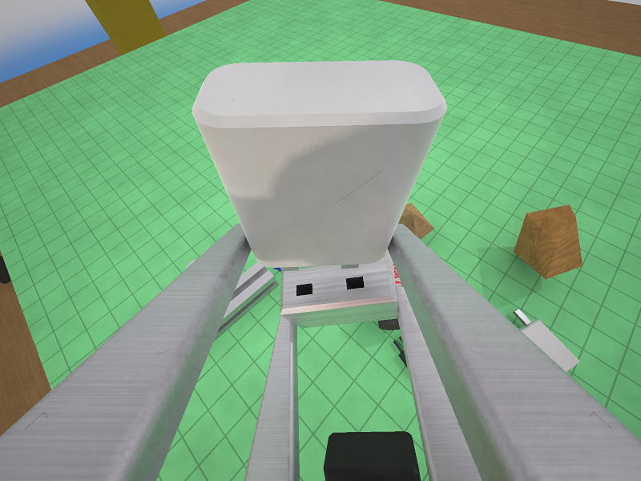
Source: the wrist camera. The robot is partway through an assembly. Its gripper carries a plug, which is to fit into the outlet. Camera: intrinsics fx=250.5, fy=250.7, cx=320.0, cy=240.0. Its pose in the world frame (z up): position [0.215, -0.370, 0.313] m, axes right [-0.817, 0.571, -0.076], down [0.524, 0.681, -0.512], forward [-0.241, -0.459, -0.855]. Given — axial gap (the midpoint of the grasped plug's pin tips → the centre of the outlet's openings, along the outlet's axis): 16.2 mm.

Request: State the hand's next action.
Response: Swing the plug's rear end 14 degrees to the left and 4 degrees toward the bottom of the picture, pivoting on its tip. Move the plug 3 mm toward the bottom of the picture. Then push it straight in.

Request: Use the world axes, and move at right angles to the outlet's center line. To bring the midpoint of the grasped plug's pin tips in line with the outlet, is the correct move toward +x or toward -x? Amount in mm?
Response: +x, 2 mm

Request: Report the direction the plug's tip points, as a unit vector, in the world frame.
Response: [0.09, -0.01, -1.00]

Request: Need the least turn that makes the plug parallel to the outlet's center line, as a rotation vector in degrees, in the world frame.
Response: [5, 14, 0]

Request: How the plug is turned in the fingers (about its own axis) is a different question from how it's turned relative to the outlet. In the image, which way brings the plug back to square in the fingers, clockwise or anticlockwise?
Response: clockwise

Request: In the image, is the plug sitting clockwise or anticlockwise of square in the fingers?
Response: anticlockwise

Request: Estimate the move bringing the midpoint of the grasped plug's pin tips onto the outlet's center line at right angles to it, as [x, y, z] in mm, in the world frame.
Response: [1.5, 2.1, -0.1]
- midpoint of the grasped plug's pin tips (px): (319, 265)
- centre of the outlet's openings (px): (329, 286)
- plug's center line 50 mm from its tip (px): (319, 152)
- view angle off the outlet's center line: 23 degrees
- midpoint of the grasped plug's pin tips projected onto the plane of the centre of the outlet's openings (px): (329, 280)
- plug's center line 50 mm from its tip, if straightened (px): (259, 169)
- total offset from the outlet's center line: 3 mm
